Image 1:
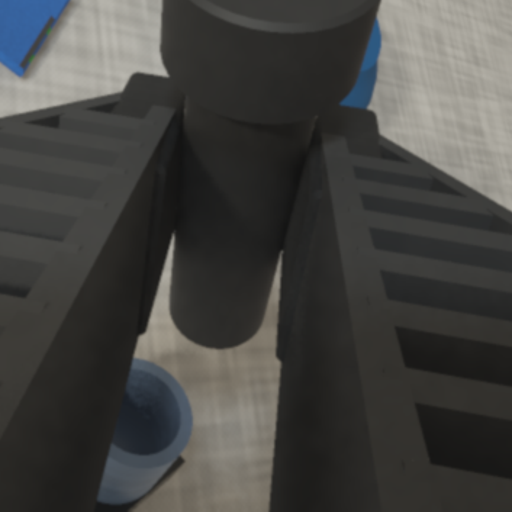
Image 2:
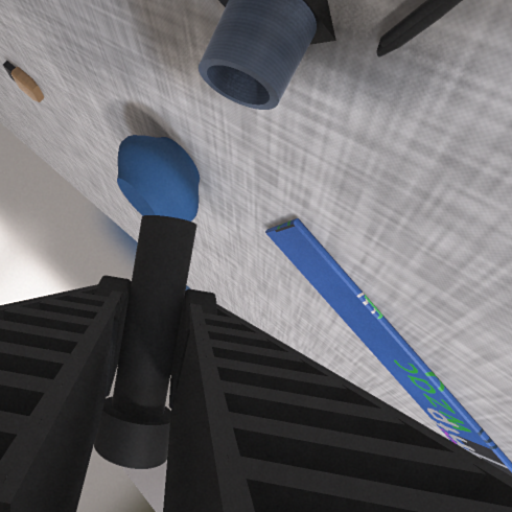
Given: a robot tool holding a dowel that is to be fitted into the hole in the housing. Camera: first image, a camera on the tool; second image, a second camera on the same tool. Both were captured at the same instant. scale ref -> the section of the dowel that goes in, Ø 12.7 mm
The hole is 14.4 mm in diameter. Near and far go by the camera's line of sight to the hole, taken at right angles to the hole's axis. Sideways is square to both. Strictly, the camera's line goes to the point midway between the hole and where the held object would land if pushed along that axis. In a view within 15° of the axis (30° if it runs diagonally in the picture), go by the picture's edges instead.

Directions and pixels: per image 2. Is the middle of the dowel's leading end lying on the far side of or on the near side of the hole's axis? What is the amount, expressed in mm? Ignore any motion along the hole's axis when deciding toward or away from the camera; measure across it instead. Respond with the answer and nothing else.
0.1 mm to the near side

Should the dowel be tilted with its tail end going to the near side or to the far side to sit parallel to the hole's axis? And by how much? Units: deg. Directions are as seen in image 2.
8.0° to the far side

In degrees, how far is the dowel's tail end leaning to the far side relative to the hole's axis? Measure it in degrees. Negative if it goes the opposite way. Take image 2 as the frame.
-8.0
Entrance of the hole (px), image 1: [137, 410]
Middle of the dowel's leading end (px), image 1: [216, 305]
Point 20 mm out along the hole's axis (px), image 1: [185, 345]
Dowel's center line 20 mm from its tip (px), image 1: [232, 214]
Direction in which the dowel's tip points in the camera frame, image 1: [-0.06, 0.64, 0.77]
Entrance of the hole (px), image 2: [237, 86]
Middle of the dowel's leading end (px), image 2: [169, 221]
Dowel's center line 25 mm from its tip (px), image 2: [151, 328]
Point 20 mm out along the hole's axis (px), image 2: [192, 177]
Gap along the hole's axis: 30.5 mm
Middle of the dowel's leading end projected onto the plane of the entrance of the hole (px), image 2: [236, 85]
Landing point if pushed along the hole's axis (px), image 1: [139, 411]

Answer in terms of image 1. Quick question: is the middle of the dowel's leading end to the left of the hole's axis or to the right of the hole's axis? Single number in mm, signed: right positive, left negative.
0.3
